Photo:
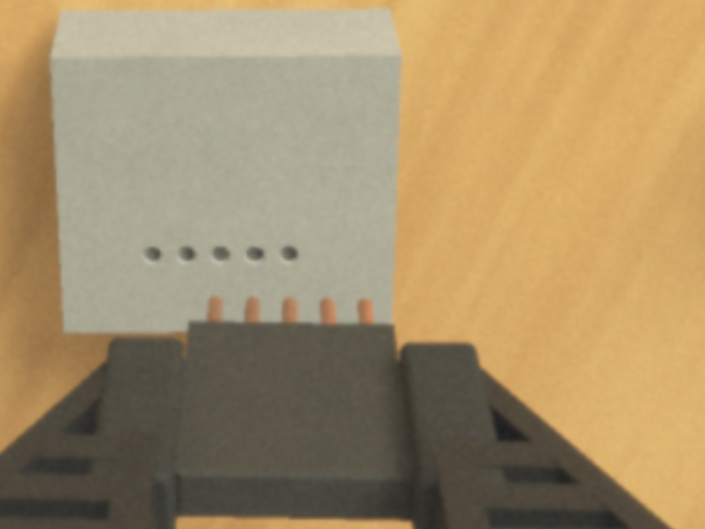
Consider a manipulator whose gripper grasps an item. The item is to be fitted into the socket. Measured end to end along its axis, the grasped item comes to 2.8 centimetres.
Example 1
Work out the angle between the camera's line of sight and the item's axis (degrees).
33°
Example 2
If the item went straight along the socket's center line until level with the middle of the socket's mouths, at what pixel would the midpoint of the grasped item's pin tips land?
(284, 228)
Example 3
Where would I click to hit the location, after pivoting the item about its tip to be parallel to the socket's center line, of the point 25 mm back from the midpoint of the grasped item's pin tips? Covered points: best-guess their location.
(302, 475)
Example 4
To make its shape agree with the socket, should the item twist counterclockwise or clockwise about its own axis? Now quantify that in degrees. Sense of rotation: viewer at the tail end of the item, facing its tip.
0°
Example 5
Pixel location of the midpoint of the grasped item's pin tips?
(289, 303)
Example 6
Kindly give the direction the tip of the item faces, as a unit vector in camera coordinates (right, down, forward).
[0.05, -0.36, 0.93]
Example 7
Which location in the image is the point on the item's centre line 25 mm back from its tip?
(293, 476)
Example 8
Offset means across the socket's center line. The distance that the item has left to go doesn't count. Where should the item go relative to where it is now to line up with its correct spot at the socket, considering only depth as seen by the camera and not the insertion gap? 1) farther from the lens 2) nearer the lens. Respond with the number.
1
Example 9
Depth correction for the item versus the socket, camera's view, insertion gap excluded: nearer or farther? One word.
farther
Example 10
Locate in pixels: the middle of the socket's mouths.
(220, 255)
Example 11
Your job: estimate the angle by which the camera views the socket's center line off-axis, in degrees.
31°
